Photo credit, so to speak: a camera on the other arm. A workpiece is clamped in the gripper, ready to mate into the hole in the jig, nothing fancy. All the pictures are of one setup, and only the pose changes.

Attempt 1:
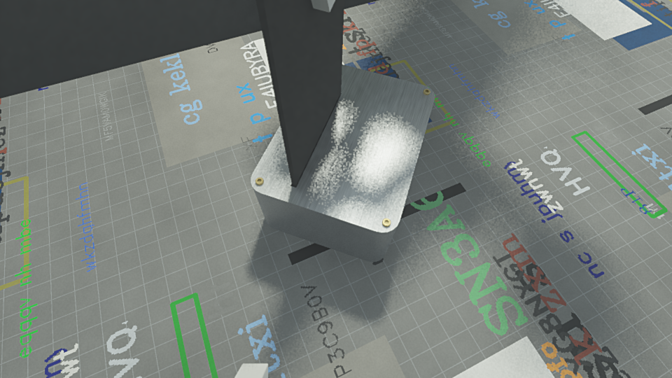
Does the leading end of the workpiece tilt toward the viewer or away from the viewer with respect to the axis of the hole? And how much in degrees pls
0°
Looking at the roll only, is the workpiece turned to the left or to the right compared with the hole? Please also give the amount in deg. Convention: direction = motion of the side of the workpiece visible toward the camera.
0°
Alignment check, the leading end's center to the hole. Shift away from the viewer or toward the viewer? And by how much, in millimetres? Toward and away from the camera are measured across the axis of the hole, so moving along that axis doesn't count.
Toward, 0.2 mm
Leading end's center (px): (318, 134)

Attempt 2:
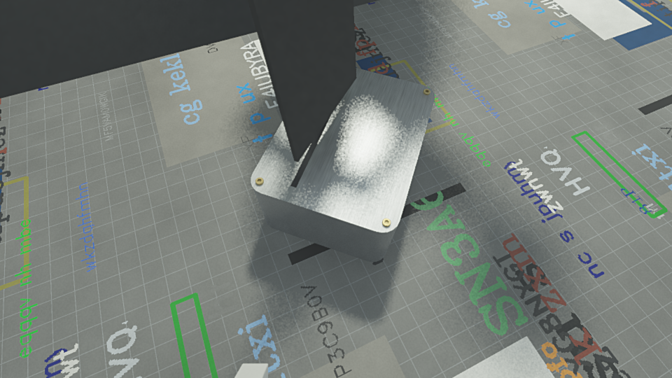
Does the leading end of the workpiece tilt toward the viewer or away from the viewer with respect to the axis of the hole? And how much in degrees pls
Toward, 5°
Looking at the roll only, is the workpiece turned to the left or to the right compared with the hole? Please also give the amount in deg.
Left, 7°
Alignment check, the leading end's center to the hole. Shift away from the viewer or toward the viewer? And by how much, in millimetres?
Toward, 6.3 mm
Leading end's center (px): (328, 116)

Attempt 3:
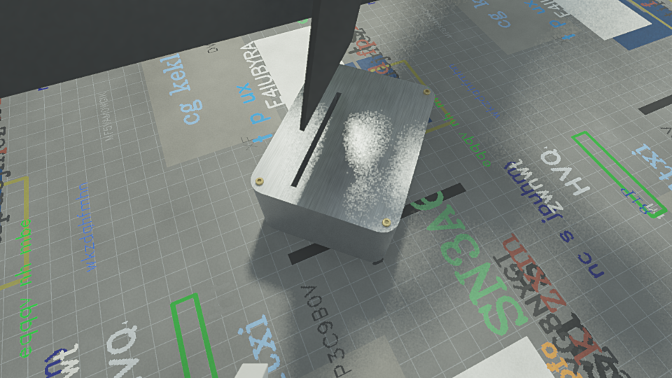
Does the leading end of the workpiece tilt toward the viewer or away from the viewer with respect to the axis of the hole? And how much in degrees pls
Away, 2°
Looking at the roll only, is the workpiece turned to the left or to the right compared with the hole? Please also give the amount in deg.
0°
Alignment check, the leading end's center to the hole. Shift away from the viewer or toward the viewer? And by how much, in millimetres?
Toward, 10.7 mm
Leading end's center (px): (328, 81)

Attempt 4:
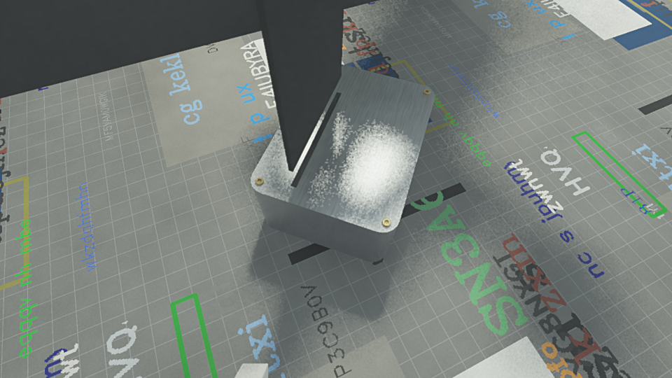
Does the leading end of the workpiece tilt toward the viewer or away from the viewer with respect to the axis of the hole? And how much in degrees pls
0°
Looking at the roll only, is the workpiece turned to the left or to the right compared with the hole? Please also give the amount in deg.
0°
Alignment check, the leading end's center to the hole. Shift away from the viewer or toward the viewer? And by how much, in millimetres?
0.0 mm
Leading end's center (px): (317, 119)

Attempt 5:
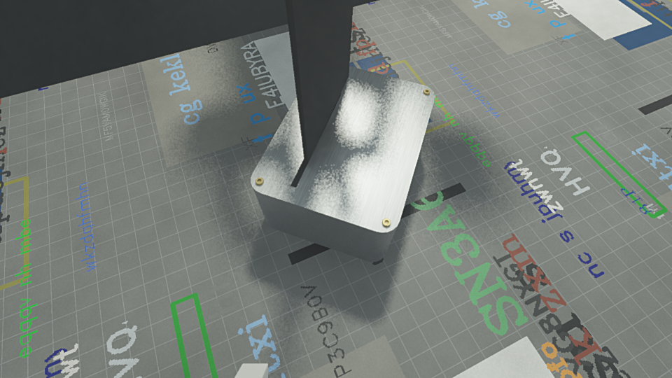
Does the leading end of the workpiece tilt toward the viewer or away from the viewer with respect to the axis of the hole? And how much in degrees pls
0°
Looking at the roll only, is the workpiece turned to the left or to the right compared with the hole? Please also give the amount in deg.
Right, 1°
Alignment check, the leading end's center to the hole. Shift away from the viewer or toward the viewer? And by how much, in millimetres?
Toward, 13.1 mm
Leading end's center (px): (328, 115)

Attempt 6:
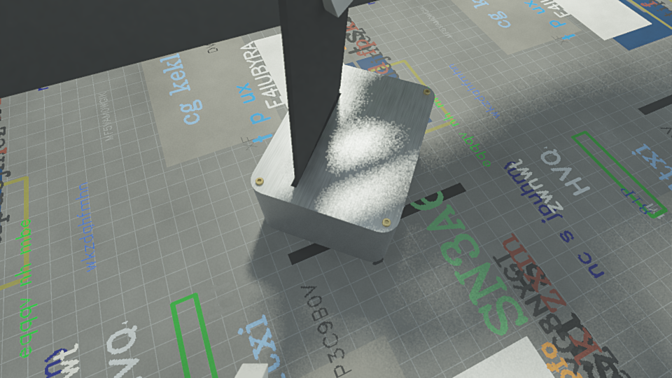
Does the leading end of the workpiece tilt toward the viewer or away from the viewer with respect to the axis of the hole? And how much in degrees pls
Away, 2°
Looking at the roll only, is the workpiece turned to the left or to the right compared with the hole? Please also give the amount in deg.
Right, 1°
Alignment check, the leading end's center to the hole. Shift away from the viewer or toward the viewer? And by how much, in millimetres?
Toward, 2.9 mm
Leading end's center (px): (319, 130)
